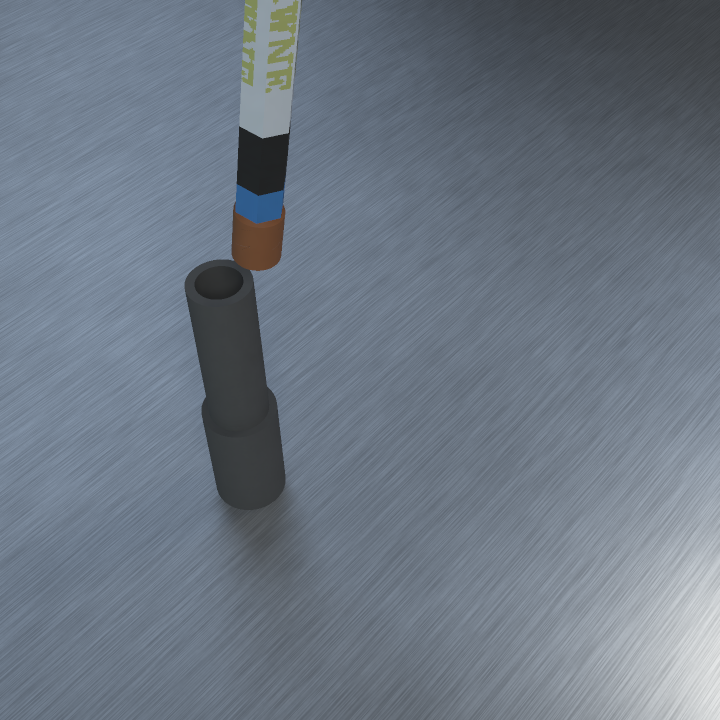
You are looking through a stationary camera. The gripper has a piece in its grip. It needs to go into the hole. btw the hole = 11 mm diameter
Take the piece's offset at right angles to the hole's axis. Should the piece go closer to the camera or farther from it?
Farther
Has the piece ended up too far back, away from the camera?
No
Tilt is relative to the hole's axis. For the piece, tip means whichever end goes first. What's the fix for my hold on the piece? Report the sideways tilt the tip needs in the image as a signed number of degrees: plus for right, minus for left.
8°
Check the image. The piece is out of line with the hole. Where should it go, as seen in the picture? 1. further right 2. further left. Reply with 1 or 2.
2
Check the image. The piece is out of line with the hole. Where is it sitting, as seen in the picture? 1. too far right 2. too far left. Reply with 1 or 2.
1
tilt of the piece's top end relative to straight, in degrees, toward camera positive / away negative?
+3°
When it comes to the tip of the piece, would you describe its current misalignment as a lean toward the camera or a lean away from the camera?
Away
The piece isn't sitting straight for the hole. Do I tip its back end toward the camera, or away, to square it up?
Away
